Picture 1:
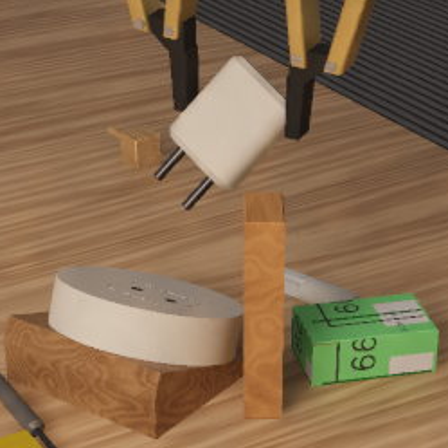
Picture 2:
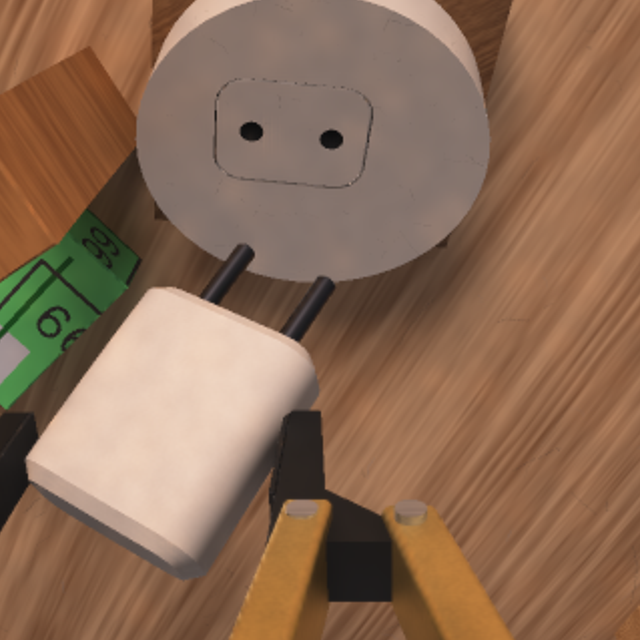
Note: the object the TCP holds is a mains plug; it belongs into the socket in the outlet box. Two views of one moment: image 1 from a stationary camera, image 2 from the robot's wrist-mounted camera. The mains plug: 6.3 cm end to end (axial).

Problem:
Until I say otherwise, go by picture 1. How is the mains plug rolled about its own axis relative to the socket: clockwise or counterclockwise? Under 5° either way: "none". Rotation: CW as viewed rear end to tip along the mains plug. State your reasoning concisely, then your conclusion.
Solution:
Across its tip, its midline runs from (153, 175) to (187, 211)
Matched to the socket, that would run from (155, 175) to (186, 210)
So it's rolled about 8° counterclockwise
Answer: counterclockwise
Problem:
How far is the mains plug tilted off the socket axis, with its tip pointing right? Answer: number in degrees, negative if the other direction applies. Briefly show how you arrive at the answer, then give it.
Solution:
Tip at (170, 193)
50 mm back along its center line: (248, 106)
If it were straight, that would be at (193, 77)
The difference has a component of 60.2 px right
At about 2.34 px/mm, that's 60.2 / 2.34 = 25.7 mm
Its rear end leans asin(25.7 / 50) = 31° that way, so its tip points left
Answer: -31
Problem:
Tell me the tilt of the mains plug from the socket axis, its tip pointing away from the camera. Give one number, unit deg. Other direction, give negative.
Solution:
3
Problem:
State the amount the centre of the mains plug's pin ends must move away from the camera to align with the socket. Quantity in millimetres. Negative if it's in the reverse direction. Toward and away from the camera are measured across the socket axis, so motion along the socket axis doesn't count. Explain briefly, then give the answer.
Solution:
Picture 1: tip at (170, 193), socket at (153, 294)
Picture 2: tip at (286, 264), socket at (291, 135)
Let g be the gap along the axis, d the offset away from picture 1's camera, and s the offset to the right in picture 1
s ≈ -1.3 mm
In picture 1 it looks 44.7 mm out along the axis: 0.98 g + 0.19 d = 44.7
In picture 2 it looks 2.2 mm across the axis (right is positive): 0.59 d - 0.81 s = 2.2
Solving: g = 45.2 mm, d = 1.9 mm
Answer: -1.9
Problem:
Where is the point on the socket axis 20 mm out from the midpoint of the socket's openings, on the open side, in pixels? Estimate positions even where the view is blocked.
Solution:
(162, 250)
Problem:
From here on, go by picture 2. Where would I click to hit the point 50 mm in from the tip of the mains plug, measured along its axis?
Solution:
(144, 469)
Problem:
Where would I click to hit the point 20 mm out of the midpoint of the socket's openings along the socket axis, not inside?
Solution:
(285, 185)
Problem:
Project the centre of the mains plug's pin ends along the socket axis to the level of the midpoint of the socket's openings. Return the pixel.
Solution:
(300, 139)
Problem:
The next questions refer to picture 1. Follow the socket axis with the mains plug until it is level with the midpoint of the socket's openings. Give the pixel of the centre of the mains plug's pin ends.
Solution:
(151, 293)
